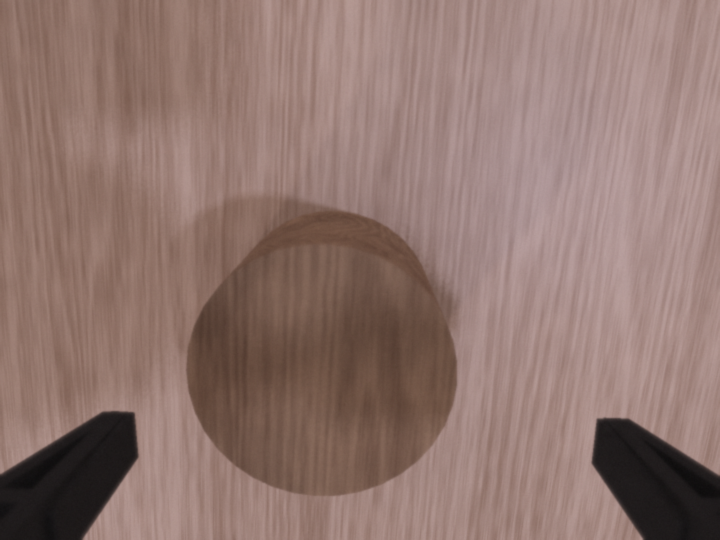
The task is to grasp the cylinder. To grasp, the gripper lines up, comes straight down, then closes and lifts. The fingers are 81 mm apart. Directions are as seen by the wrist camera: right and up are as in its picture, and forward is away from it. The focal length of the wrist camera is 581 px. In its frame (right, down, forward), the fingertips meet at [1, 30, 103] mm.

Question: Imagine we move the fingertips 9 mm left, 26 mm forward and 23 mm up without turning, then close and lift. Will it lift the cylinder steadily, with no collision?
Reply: Yes.
